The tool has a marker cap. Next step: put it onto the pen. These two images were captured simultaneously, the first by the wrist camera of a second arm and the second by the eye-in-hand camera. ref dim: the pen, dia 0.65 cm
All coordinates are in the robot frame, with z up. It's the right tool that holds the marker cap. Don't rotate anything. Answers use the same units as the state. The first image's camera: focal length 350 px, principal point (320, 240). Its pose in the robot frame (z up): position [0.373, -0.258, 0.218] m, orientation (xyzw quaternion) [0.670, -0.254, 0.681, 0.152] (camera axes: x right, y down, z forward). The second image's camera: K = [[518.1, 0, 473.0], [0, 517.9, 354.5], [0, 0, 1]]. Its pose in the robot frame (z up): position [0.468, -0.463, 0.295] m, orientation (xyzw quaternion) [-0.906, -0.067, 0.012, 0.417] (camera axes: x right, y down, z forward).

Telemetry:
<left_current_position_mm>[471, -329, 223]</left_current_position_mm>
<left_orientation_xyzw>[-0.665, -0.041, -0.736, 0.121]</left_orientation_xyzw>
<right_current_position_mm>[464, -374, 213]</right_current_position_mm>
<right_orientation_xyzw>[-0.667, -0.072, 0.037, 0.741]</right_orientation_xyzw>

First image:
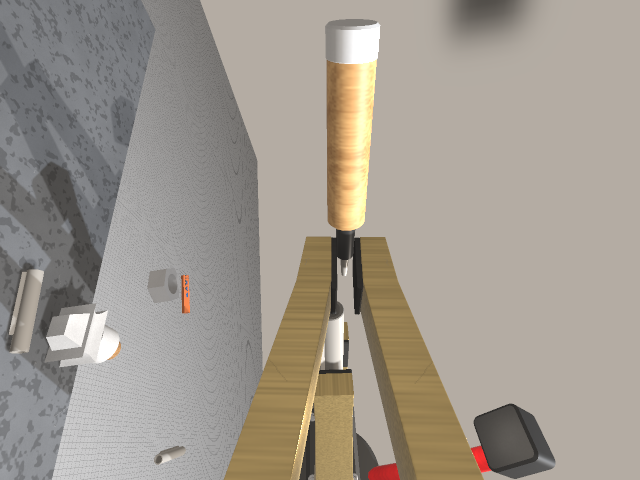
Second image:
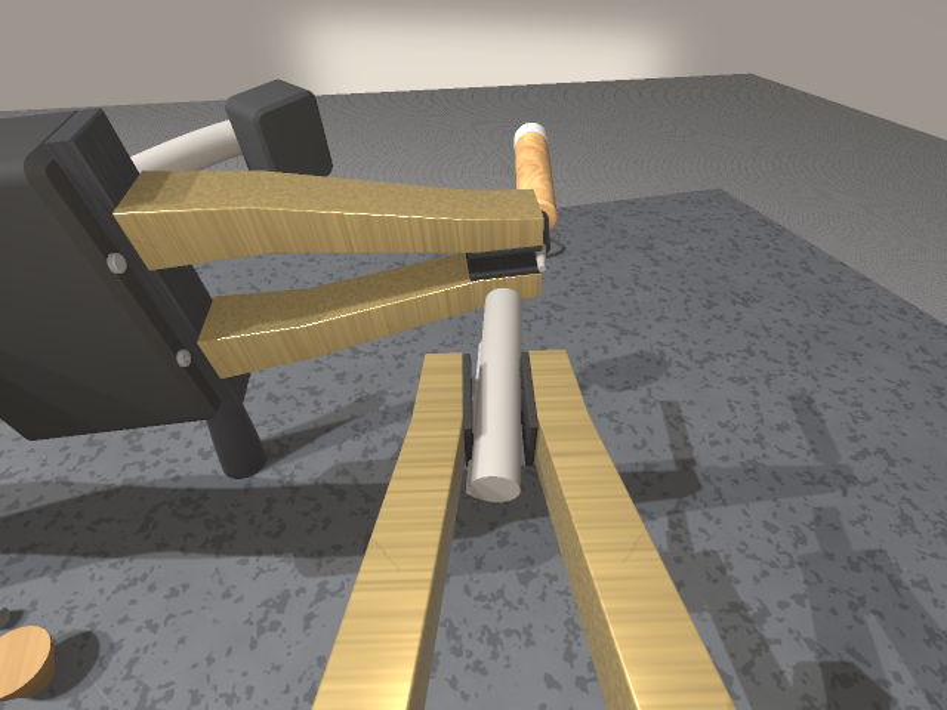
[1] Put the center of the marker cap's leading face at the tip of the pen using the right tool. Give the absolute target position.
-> [473, -366, 220]
